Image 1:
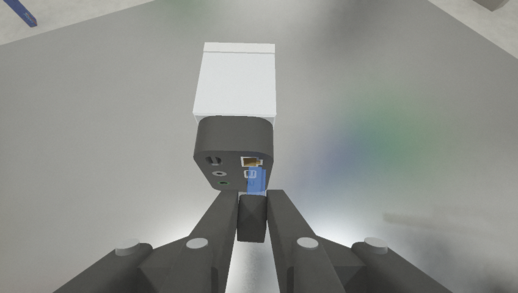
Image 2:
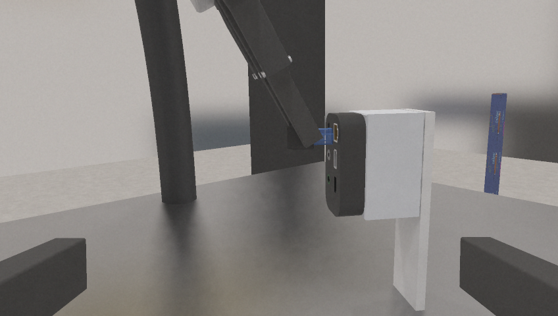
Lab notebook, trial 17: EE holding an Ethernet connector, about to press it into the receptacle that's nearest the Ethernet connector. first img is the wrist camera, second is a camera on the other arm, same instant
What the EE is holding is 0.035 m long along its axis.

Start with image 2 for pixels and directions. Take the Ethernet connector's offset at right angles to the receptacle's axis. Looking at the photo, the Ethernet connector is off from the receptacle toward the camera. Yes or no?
Yes

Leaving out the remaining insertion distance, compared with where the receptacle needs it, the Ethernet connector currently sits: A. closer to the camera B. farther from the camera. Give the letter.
A

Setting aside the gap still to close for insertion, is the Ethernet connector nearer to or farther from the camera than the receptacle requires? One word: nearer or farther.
nearer

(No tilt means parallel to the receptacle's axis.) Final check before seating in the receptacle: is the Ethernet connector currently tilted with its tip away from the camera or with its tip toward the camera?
It is tilted with its tip 2° toward the camera.

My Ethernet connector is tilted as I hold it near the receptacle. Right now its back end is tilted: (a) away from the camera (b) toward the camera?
a

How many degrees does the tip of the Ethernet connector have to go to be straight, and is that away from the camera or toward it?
2°, away from the camera

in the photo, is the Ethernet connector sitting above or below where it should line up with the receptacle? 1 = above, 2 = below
2

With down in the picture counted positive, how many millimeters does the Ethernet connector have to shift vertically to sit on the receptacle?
-2.6 mm

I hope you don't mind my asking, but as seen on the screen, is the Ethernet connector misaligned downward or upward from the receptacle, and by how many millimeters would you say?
Downward, 2.6 mm
